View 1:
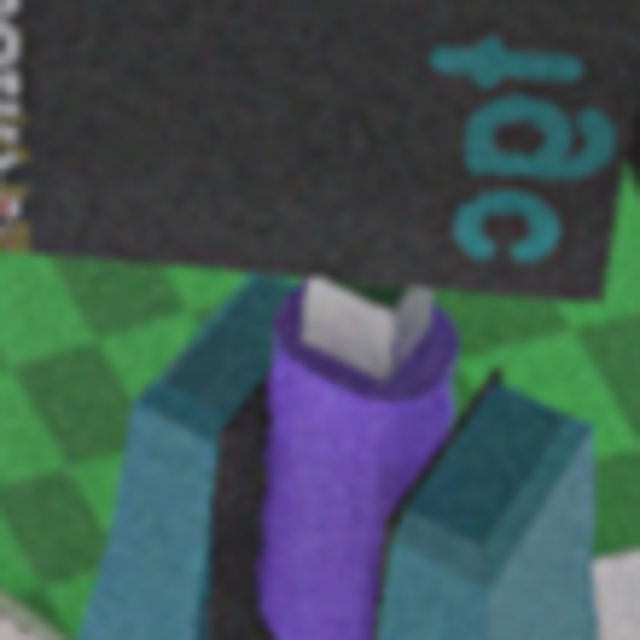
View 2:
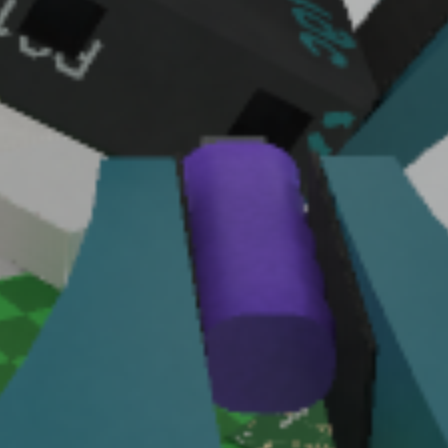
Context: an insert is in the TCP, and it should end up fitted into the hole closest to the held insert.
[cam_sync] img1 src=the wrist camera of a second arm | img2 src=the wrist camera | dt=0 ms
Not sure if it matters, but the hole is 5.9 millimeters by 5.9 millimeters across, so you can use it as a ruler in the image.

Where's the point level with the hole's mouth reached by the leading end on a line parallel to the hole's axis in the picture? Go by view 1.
(380, 187)
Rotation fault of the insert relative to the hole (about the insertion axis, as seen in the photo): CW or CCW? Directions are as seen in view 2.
CCW
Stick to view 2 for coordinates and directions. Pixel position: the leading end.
(232, 160)
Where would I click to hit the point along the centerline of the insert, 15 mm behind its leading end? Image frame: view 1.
(355, 460)
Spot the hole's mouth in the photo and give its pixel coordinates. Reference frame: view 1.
(442, 216)
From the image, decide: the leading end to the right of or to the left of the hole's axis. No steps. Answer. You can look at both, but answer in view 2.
left
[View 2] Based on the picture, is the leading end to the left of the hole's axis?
yes
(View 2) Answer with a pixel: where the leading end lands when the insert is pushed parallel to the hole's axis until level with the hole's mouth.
(227, 128)
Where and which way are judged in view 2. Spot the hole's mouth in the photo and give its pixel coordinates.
(269, 127)
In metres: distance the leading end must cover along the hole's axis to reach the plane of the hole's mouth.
0.0059 m
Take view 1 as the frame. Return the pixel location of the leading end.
(372, 268)
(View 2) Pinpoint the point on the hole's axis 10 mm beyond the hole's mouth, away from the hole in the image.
(281, 184)
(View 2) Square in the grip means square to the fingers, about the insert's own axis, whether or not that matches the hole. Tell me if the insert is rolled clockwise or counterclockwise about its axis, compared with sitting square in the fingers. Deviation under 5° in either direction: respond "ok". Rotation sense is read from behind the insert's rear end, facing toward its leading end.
ok
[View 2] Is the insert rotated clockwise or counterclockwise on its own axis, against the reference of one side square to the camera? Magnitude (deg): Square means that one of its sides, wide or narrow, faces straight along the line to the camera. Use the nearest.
10° clockwise
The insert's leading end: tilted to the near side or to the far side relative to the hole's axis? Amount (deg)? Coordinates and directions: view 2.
0°
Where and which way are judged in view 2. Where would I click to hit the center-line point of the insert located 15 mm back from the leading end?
(248, 258)
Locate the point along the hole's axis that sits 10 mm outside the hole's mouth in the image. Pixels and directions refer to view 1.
(426, 353)
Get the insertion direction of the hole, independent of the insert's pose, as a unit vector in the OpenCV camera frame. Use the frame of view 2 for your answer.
[0.03, -0.38, 0.92]
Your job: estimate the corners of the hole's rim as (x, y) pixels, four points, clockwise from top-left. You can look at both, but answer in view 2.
(258, 86), (314, 116), (279, 166), (223, 137)
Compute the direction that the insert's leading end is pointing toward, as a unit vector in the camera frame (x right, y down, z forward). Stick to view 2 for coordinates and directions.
[0.02, -0.38, 0.92]
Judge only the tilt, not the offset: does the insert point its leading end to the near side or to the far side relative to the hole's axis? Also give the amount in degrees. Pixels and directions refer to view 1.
0°
